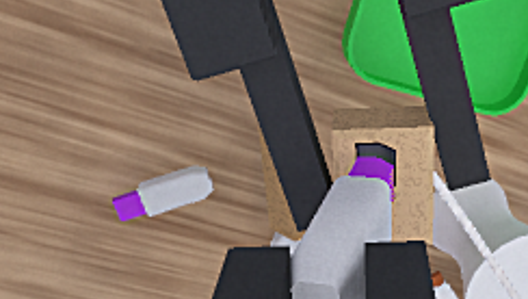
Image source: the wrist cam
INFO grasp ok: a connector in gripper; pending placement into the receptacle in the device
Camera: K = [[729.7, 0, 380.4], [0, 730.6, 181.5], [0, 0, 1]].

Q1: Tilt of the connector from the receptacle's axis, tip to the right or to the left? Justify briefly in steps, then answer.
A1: Tip at [376, 180]
30 mm back along its center line: [346, 246]
If it were straight, that would be at [380, 238]
The difference has a component of 34.9 px to the left
At about 4.82 px/mm, that's 34.9 / 4.82 = 7.2 mm
Its rear end leans asin(7.2 / 30) = 14° that way, so its tip points to the right
=> Right

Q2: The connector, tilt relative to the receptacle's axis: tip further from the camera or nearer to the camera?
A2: Nearer

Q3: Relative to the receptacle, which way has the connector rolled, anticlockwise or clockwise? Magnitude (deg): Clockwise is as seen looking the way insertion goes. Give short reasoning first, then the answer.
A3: Across its tip, its midline runs from [359, 179] to [394, 181]
Matched to the receptacle, that would run from [359, 179] to [394, 181]
So it's rolled about 0°
=> 0°

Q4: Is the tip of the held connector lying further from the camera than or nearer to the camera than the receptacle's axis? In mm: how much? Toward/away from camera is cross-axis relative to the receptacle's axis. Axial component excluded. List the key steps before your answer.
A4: Tip at [376, 180], receptacle at [376, 168]
Gap along the axis ≈ 7.8 mm
Pushed straight in, it lands at [376, 168]
Its miss has a component of 0.2 px nearer to the camera
Scale that way ≈ 3.65 px/mm
Offset = 0.2 / 3.65 = 0.1 mm
=> Nearer, 0.1 mm
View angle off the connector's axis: 30°
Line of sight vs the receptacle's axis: 22°
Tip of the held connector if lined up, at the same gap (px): [377, 180]
